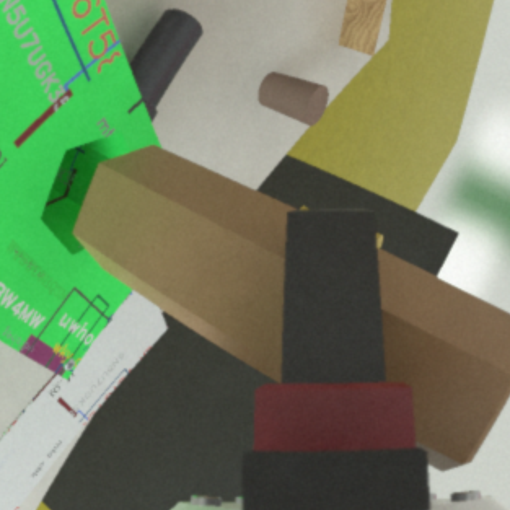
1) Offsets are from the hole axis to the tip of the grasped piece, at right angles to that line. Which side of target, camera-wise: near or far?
Near.

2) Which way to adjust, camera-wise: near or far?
Far.

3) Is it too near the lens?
Yes

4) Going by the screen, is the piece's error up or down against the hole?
The error is up on the screen.

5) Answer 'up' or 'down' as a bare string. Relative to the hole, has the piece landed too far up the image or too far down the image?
up

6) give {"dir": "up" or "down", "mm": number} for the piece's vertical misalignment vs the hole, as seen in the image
{"dir": "up", "mm": 1.4}
